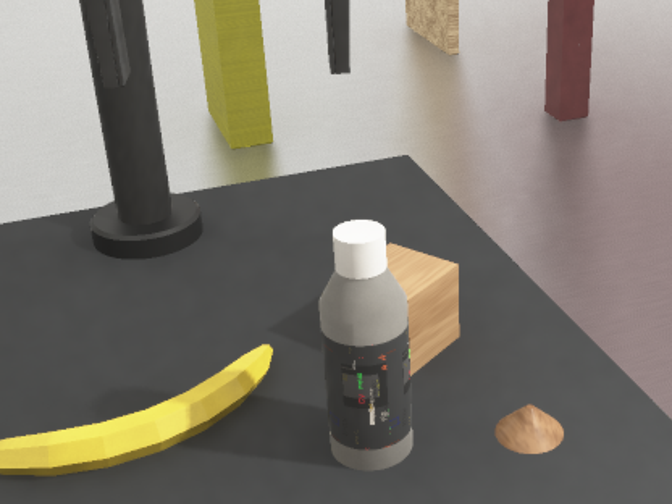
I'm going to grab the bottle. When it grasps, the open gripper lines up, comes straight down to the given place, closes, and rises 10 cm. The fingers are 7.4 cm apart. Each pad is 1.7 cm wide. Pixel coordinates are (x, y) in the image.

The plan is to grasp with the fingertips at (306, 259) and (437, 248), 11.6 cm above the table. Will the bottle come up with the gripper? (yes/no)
no
